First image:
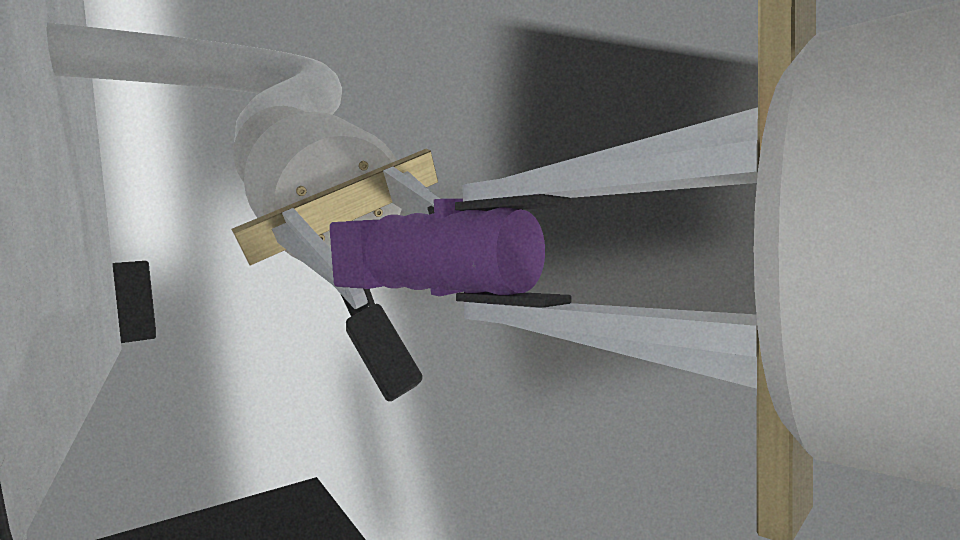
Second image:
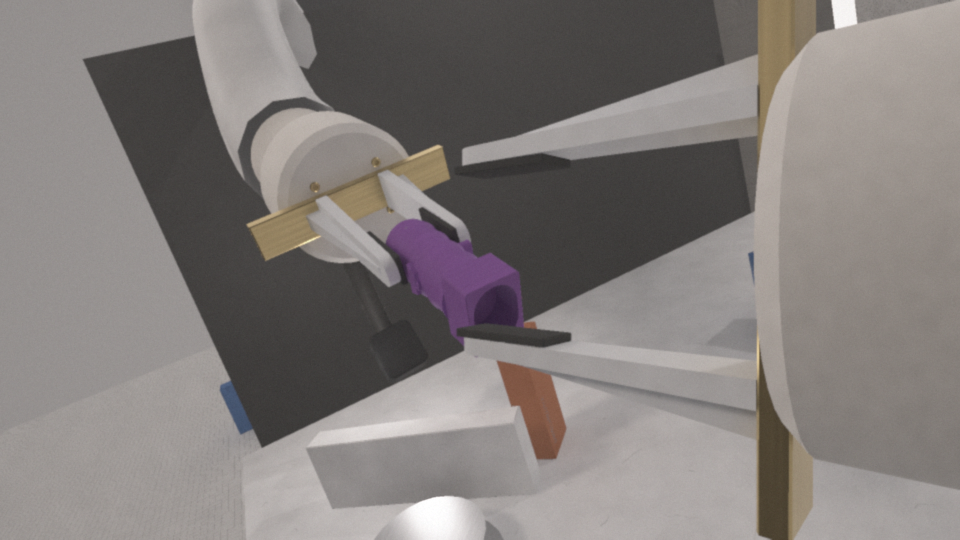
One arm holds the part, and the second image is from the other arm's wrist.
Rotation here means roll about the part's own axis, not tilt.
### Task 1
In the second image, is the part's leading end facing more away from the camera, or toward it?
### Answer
Toward
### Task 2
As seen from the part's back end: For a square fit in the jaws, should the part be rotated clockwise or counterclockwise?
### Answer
Clockwise
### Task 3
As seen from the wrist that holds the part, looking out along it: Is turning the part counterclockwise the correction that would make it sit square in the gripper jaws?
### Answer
No
